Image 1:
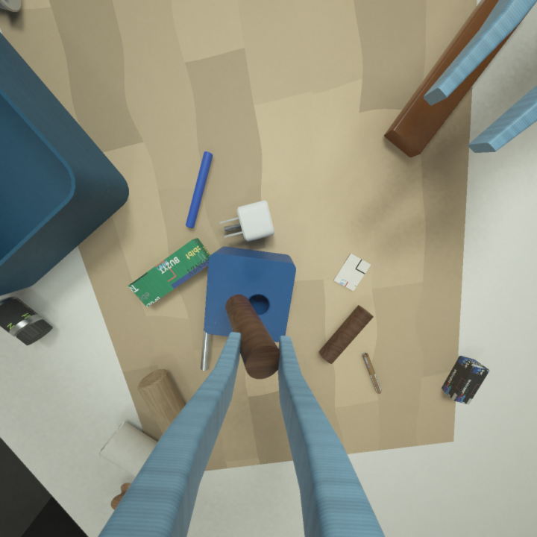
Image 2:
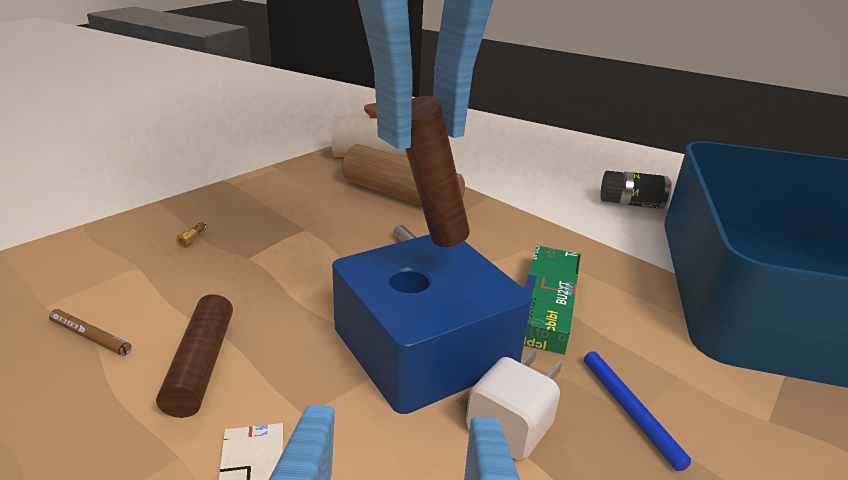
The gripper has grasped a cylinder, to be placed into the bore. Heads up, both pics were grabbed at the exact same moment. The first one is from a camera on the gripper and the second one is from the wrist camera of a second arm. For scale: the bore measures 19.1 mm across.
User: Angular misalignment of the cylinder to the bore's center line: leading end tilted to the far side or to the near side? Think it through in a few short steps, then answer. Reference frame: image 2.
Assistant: If it were straight, the cylinder would be seen about 60° from end-on
It's seen about 50° from end-on
Its back end leans 60 - 50 = 10° to the near side, so its leading end points to the far side
Answer: far side

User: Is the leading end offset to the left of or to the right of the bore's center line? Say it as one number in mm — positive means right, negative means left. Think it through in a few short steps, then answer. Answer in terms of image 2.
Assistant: Leading end at (450, 233), bore at (409, 280)
Gap along the axis ≈ 26.6 mm
Pushed straight in, it lands at (446, 281)
Its miss has a component of 37.0 px right
Scale that way ≈ 2.07 px/mm
Offset = 37.0 / 2.07 = 17.9 mm
Answer: 17.9
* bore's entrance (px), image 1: (258, 305)
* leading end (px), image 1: (237, 305)
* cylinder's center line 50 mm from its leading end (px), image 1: (255, 343)
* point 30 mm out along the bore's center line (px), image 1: (256, 321)
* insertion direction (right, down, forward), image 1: [0.00, -0.24, 0.97]
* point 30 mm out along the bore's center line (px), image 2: (411, 225)
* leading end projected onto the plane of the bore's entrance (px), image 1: (241, 293)

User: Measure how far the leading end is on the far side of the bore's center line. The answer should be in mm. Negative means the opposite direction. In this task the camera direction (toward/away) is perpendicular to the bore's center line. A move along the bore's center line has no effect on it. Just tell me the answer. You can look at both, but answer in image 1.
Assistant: -7.9

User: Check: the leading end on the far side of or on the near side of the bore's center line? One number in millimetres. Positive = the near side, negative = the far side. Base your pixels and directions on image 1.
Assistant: 7.9
